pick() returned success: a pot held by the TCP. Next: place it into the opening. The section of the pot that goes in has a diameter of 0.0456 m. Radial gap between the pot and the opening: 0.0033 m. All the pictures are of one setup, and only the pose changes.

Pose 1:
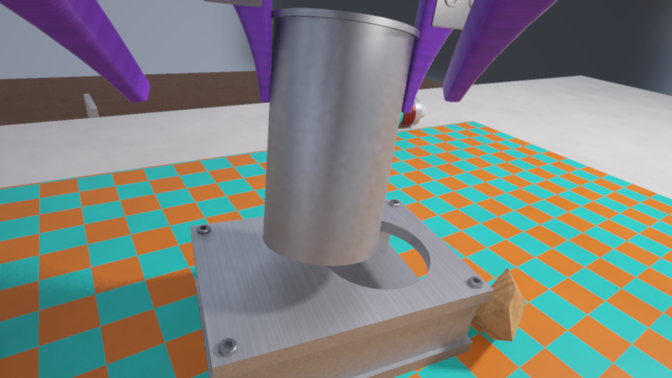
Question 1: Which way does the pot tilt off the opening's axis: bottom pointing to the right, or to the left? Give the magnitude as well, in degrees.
1° right

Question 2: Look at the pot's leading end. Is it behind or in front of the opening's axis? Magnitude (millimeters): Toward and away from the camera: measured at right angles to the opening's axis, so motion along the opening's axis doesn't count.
20.0 mm in front
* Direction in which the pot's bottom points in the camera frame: [-0.12, 0.96, 0.27]
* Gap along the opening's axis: 15.7 mm

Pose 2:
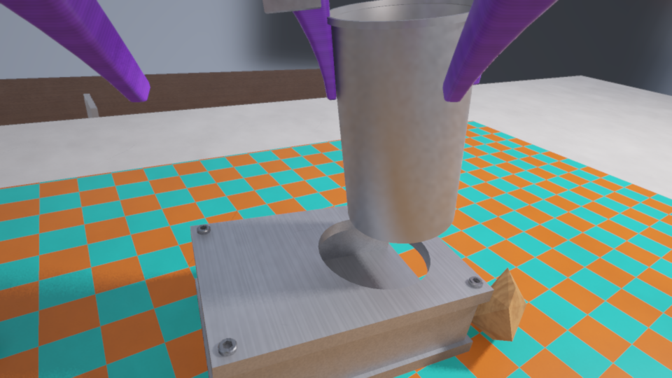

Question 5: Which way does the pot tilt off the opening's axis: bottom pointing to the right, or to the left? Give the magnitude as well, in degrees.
9° right
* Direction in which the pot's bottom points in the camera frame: [0.08, 0.84, 0.53]
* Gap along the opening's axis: 23.1 mm
